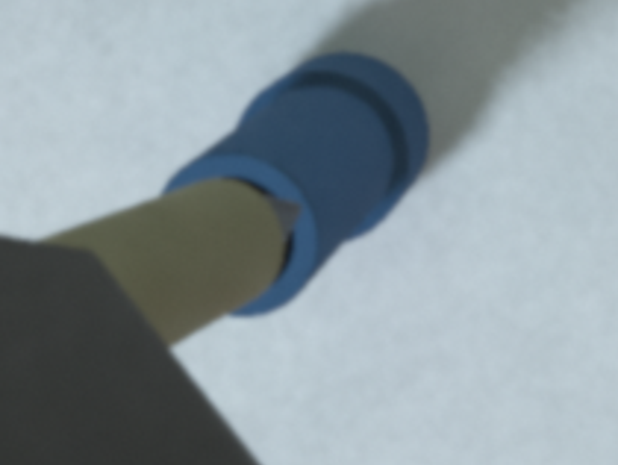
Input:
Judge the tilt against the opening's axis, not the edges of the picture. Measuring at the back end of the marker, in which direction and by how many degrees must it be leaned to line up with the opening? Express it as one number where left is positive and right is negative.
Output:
-3°

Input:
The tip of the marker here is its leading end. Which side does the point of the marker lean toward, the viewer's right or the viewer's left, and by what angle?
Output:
The viewer's right, 3°

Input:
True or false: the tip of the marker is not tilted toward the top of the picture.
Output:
True

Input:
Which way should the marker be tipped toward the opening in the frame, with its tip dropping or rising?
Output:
rising

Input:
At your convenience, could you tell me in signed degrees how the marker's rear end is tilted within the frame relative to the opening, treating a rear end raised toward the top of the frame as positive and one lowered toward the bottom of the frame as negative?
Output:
+6°

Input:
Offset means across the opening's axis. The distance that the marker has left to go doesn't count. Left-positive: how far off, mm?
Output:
-6.9 mm

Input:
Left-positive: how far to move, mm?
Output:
6.9 mm

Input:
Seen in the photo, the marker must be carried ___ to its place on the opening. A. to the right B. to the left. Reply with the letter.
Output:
B

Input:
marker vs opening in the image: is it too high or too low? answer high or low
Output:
high

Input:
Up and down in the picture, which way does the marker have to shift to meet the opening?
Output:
Down
